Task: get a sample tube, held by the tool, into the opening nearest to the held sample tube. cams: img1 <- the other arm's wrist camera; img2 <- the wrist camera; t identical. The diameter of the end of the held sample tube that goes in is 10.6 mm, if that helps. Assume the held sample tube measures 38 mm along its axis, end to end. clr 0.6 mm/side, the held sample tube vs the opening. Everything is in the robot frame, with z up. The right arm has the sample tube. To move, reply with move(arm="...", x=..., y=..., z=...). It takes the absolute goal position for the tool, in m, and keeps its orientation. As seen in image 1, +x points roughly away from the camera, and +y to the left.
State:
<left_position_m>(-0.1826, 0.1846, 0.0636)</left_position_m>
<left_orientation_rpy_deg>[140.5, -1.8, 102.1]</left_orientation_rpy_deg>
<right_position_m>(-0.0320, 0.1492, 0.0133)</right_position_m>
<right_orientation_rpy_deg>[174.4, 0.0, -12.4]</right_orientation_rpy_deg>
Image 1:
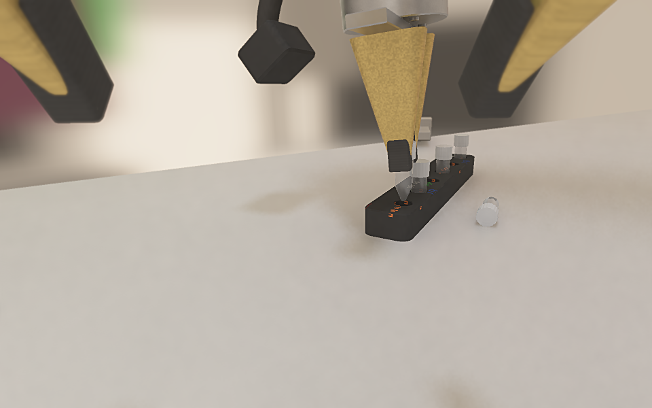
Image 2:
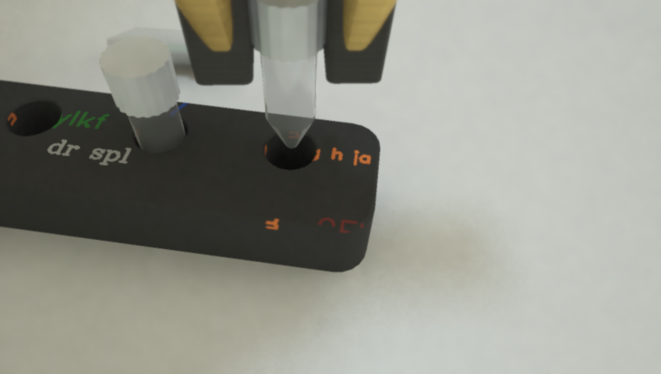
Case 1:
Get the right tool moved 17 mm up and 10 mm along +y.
move(arm="right", x=-0.0320, y=0.1592, z=0.0303)
